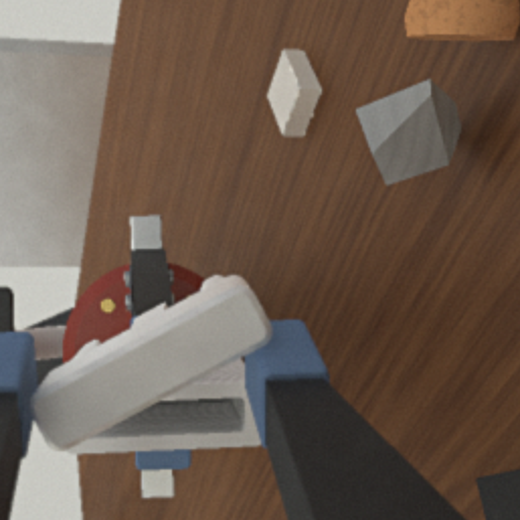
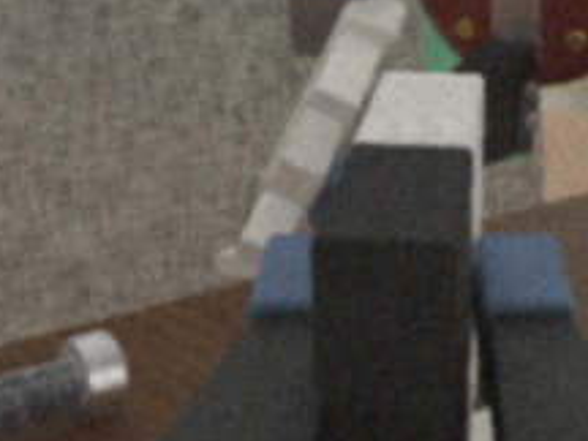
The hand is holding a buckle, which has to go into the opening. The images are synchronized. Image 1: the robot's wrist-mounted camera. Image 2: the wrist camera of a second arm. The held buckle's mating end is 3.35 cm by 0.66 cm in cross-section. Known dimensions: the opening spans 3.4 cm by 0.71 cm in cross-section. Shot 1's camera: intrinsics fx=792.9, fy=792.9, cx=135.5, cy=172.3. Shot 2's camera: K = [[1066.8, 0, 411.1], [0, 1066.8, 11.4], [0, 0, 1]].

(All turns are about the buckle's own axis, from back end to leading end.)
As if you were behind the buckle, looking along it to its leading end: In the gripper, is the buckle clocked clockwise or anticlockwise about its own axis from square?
Anticlockwise
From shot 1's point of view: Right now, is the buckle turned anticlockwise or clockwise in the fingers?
Anticlockwise
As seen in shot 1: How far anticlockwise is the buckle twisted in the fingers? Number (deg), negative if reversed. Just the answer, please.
26
